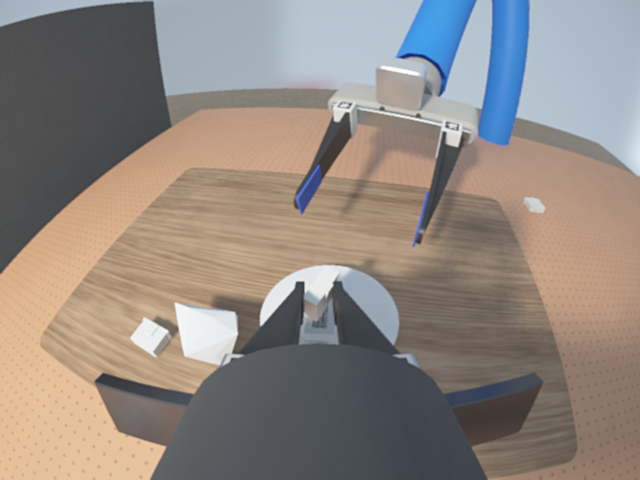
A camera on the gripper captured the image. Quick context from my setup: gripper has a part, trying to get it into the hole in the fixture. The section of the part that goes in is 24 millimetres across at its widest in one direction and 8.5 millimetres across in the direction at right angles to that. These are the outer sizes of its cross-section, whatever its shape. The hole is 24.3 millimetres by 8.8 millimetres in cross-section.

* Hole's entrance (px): (320, 311)
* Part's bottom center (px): (320, 303)
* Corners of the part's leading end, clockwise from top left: (324, 286), (336, 292), (316, 322), (304, 315)
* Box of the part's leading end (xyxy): [304, 286, 336, 322]
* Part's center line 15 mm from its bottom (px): (321, 289)
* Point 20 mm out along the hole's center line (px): (320, 291)
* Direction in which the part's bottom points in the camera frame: [-0.01, 0.74, 0.68]
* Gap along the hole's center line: 8.1 mm
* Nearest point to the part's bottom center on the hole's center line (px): (320, 303)
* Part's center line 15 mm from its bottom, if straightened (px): (320, 287)
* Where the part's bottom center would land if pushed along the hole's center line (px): (320, 311)

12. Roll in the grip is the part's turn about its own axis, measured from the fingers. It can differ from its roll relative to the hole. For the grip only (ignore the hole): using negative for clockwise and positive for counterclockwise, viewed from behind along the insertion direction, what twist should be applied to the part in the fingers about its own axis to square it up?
29.6°

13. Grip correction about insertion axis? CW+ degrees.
-29.6°

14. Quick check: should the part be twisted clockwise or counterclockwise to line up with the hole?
counterclockwise

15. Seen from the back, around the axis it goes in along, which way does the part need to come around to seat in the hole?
Counterclockwise

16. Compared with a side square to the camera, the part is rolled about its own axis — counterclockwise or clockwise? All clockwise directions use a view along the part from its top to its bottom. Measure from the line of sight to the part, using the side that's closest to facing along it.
Clockwise

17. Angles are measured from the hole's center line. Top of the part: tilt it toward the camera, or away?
Away

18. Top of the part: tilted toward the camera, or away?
Toward
